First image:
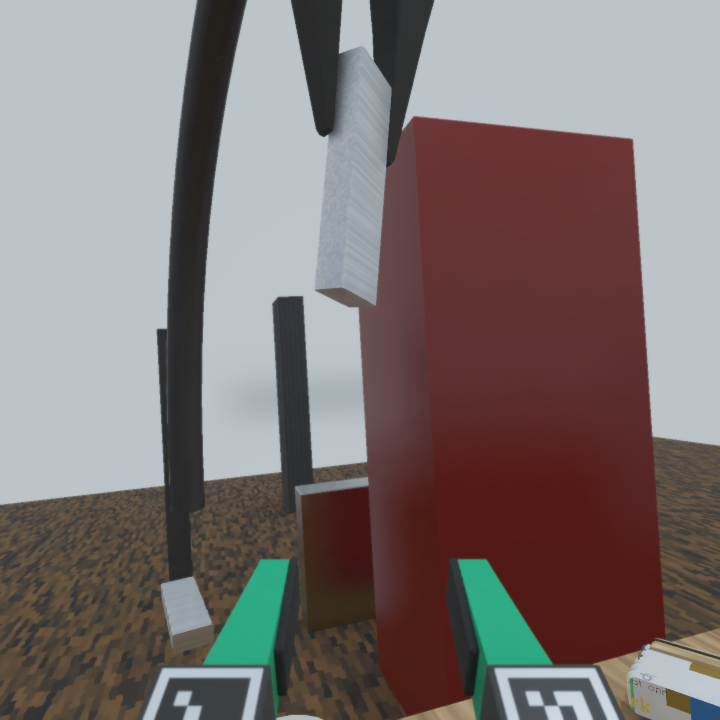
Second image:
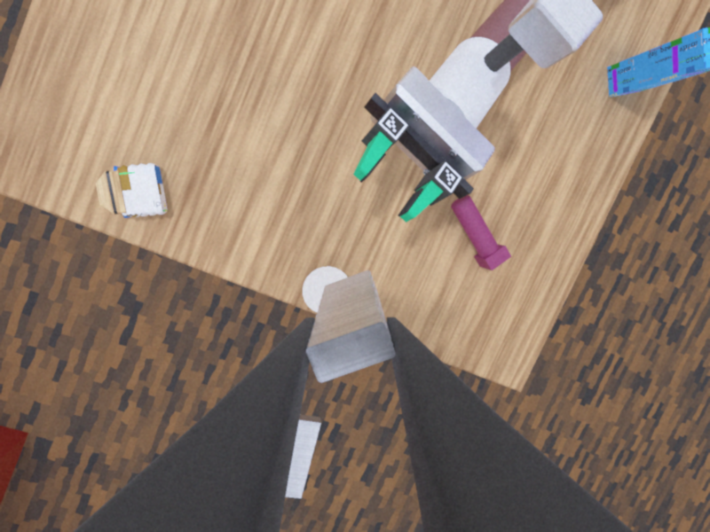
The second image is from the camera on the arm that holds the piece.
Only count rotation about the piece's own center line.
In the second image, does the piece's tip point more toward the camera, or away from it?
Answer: Away

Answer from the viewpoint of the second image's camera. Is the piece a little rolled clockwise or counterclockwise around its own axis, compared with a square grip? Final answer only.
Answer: Counterclockwise

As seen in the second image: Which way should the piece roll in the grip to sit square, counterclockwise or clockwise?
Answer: Clockwise
